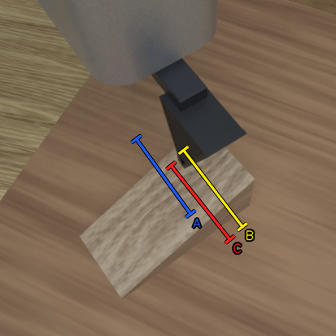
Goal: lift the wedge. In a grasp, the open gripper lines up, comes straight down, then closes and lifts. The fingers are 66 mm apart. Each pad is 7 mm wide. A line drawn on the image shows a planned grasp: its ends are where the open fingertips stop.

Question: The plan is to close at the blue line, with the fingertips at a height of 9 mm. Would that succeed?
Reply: No
